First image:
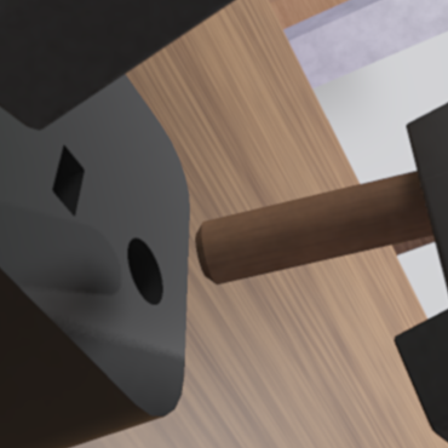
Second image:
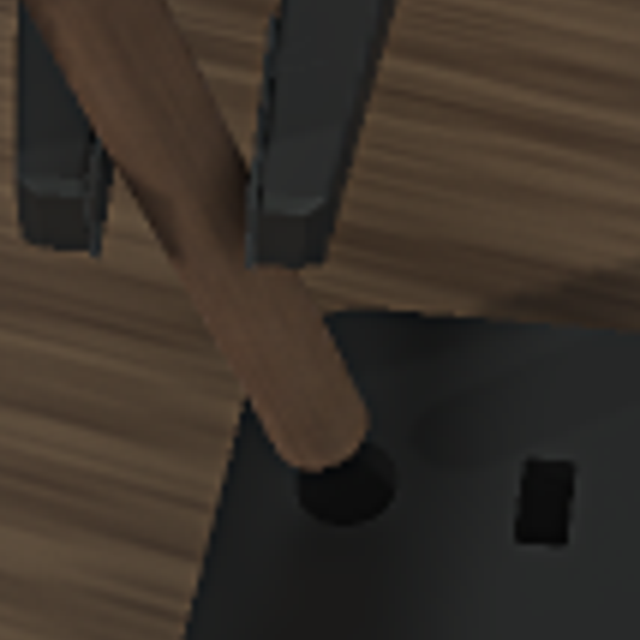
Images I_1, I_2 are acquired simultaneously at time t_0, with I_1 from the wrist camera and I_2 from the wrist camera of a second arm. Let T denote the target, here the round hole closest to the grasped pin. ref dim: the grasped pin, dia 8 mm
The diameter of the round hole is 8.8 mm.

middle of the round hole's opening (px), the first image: (145, 270)
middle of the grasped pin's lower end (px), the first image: (201, 254)
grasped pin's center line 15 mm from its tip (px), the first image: (319, 227)
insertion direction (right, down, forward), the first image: [-0.89, 0.39, 0.24]
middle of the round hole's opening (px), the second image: (346, 481)
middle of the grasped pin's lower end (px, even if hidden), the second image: (325, 435)
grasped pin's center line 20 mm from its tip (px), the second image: (248, 290)
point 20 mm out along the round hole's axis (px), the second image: (325, 343)
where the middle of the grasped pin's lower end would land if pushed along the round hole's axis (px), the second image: (333, 483)
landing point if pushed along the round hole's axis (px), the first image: (150, 274)
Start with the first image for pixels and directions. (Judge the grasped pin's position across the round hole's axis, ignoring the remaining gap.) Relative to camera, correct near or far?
Near
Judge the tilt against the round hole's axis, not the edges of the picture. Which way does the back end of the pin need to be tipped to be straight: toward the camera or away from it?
The back end needs to be tipped toward the camera.
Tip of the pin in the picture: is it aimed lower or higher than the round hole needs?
higher
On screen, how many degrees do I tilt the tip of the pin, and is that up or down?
8°, down
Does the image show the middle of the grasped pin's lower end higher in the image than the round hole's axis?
no
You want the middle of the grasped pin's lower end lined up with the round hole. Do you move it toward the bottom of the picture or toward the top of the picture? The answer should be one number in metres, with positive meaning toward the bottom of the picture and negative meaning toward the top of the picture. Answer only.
-0.0006
